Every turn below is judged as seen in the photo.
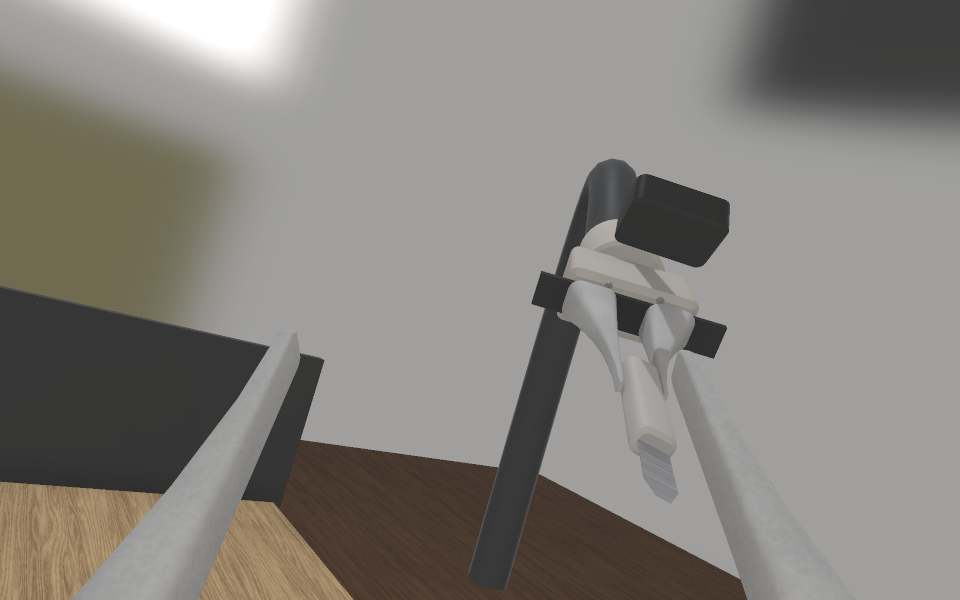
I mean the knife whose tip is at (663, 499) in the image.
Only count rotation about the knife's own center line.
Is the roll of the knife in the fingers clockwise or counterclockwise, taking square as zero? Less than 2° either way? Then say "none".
clockwise

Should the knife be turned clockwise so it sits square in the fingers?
no

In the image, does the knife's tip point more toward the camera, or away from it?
toward
